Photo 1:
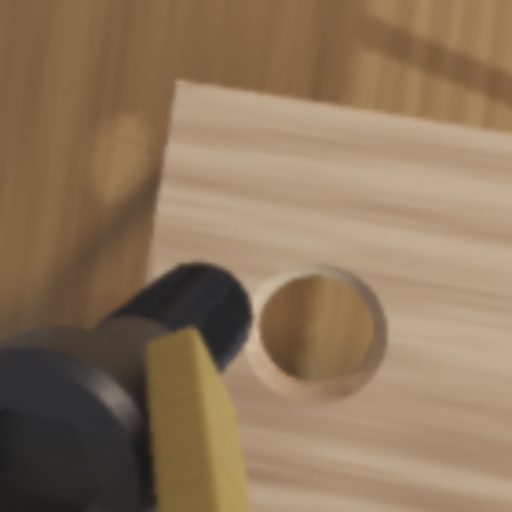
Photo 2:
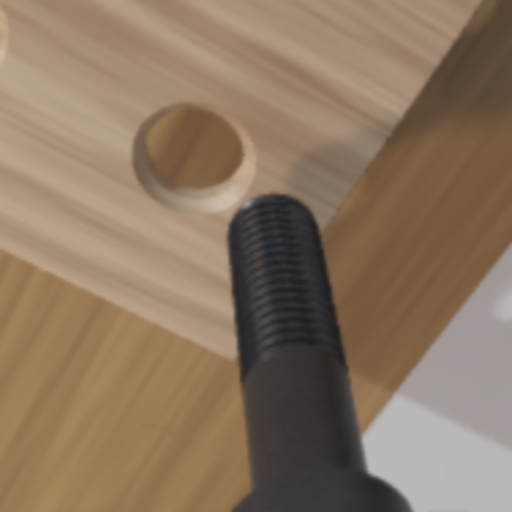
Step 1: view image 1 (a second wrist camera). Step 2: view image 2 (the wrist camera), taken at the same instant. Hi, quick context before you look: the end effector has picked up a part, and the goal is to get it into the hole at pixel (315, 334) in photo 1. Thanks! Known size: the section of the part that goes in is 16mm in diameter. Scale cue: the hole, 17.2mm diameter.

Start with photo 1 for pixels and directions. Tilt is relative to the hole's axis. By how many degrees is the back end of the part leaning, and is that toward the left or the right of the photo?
6°, toward the left.
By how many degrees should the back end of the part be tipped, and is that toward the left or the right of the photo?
6°, toward the right.
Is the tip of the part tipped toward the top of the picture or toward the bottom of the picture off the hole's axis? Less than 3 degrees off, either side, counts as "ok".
ok
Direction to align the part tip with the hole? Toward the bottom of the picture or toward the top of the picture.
down
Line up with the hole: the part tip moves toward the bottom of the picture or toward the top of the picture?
down
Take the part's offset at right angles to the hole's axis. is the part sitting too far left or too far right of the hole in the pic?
too far left
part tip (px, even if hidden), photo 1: (201, 313)
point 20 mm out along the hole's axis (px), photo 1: (312, 359)
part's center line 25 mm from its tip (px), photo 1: (164, 348)
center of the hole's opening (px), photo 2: (193, 160)
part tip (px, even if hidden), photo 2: (272, 232)
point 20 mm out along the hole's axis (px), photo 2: (183, 218)
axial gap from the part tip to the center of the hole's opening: 7 mm
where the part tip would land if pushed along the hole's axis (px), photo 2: (274, 211)
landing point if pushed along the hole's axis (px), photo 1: (205, 305)
